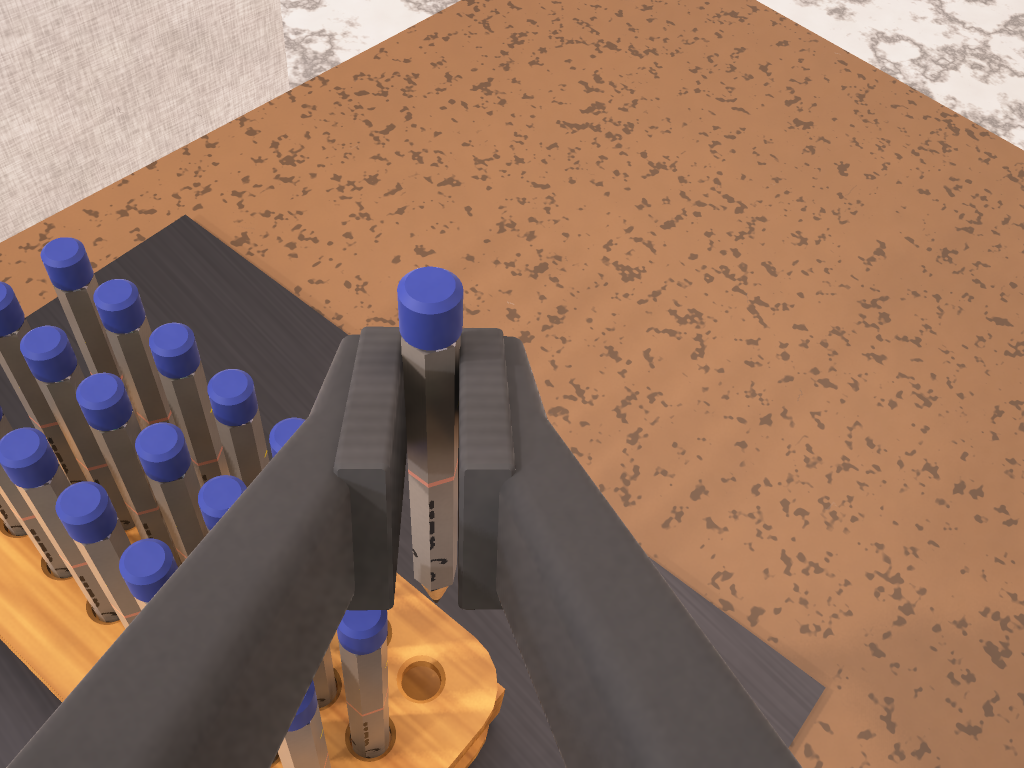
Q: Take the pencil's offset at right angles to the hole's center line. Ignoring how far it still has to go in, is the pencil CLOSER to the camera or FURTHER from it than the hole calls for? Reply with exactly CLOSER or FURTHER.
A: FURTHER

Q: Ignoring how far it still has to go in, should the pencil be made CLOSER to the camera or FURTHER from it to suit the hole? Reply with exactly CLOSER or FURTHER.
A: CLOSER

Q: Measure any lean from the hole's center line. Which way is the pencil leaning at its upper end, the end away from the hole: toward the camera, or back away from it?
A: Back away from it

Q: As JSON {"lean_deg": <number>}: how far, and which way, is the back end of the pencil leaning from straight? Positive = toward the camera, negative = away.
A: {"lean_deg": -3}

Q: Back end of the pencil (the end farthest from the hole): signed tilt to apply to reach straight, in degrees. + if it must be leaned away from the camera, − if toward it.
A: -3°

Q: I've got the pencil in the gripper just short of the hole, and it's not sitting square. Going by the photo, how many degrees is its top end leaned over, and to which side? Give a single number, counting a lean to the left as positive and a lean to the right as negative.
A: 2°

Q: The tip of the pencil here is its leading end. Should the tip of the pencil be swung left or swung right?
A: It should be swung left.

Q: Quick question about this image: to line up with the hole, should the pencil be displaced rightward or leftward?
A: It should be displaced leftward.
